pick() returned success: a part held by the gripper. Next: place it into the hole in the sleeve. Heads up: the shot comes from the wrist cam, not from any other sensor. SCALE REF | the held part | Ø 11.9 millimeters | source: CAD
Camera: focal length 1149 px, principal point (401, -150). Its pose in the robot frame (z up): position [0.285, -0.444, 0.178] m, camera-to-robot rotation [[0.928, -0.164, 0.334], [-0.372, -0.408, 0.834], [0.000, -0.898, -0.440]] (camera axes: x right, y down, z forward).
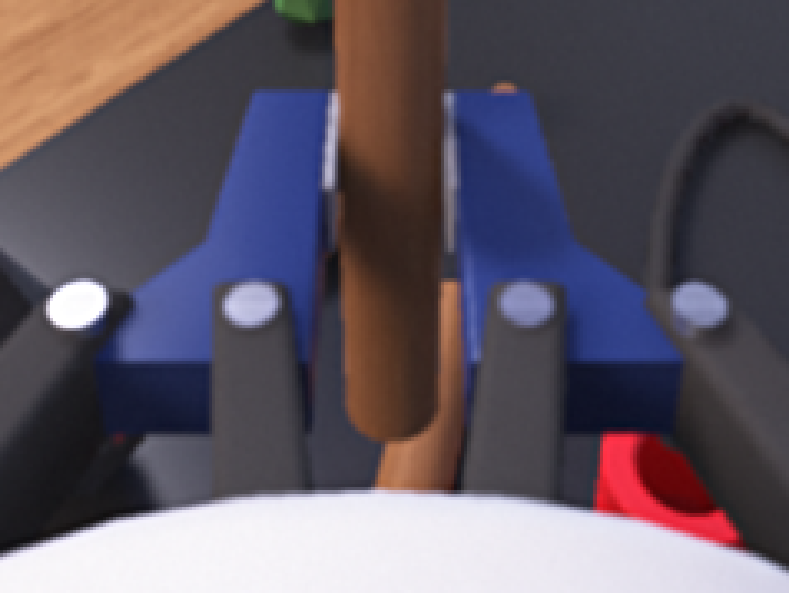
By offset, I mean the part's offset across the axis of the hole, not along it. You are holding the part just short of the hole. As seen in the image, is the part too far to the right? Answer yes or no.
No
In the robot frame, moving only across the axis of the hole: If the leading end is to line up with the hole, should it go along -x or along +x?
+x
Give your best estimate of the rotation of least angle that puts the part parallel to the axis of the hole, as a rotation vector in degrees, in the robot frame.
[0, 0, 0]
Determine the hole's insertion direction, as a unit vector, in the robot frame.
[0.00, 0.00, -1.00]
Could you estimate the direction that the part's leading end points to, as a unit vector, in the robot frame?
[0.00, 0.00, -1.00]
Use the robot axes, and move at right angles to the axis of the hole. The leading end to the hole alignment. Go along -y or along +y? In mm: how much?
-y, 16 mm
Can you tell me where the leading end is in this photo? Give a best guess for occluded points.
(393, 404)
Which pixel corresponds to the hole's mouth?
(686, 465)
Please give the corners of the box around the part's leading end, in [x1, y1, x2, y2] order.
[351, 369, 434, 441]
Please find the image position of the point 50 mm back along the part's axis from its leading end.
(391, 91)
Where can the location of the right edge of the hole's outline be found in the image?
(738, 474)
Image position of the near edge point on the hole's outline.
(688, 512)
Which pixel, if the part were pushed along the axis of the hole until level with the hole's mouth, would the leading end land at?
(393, 455)
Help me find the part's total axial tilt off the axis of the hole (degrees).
0.0°
